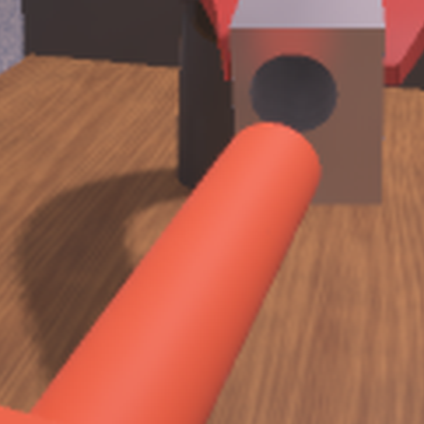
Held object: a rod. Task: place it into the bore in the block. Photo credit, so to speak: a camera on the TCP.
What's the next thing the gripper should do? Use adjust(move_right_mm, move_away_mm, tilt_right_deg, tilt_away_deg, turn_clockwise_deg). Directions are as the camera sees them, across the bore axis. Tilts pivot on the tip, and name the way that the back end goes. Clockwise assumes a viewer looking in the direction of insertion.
adjust(2.0, -2.3, 11, 3, 0)
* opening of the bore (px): [293, 94]
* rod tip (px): [272, 168]
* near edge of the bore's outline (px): [299, 54]
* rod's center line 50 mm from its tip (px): [179, 322]
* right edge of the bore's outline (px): [336, 100]
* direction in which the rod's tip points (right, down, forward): [0.17, -0.32, 0.93]
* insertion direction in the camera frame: [-0.01, -0.40, 0.92]
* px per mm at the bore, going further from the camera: 4.1
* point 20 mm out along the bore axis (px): [287, 138]
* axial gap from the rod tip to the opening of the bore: 28.2 mm
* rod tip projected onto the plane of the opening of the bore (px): [282, 102]
